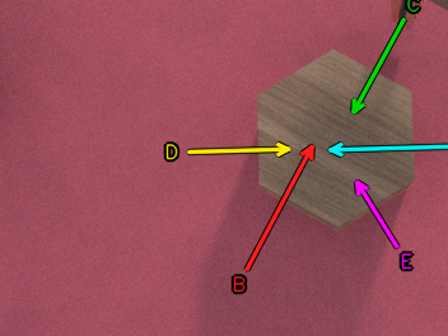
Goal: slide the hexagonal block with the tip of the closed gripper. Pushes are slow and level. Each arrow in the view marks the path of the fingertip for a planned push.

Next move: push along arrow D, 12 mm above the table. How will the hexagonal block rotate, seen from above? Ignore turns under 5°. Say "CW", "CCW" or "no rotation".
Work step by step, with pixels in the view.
The push goes from (189, 151) to (288, 149).
In the view, it goes mostly right.
The center of mass is at (335, 144).
The push's line passes through the center of mass.
Pushing right, through the center of mass, slides it with almost no turn.
Answer: no rotation
